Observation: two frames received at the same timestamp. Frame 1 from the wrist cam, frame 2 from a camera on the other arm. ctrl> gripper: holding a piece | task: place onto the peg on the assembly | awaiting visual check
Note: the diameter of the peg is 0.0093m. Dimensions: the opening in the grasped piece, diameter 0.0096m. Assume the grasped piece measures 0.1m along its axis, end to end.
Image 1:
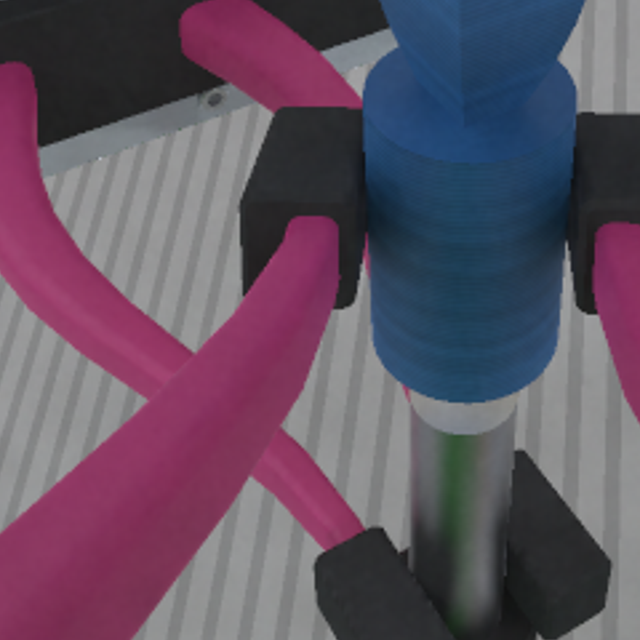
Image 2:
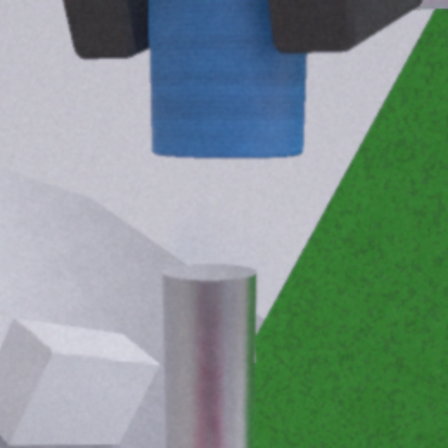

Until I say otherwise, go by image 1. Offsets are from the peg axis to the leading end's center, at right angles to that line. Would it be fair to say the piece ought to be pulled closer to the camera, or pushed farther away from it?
pushed
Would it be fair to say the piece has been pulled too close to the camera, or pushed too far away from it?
pulled
